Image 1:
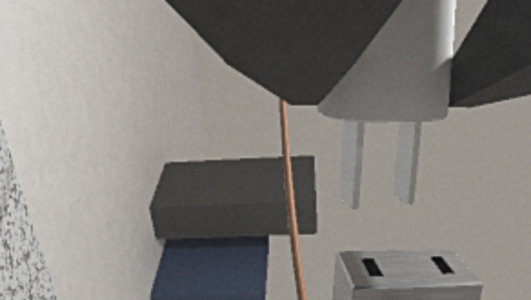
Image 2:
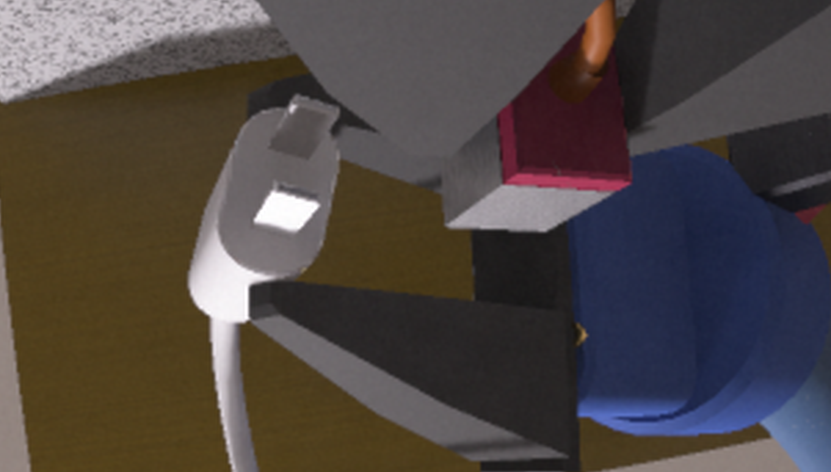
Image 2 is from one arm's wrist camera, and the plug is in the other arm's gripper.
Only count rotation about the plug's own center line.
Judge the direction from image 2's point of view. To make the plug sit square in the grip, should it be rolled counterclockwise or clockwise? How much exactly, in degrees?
13.3° counterclockwise

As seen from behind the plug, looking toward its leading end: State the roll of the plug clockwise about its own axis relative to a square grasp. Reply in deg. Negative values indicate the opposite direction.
-13.3

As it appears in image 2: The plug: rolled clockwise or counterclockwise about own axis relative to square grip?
clockwise
